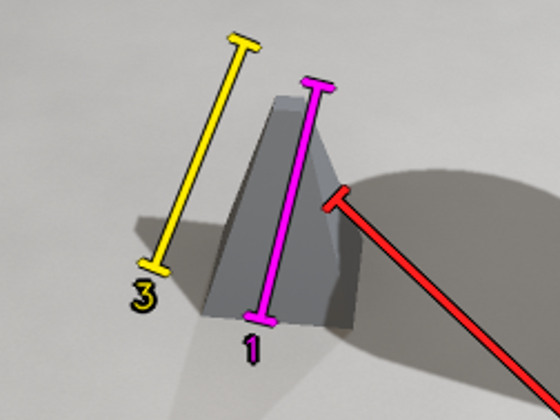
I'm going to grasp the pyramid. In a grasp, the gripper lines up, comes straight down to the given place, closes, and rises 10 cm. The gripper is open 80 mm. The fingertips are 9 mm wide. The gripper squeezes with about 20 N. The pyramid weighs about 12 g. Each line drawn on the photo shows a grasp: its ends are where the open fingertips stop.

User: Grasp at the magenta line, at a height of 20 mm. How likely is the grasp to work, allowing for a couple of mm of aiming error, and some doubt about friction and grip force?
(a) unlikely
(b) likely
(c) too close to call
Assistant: b
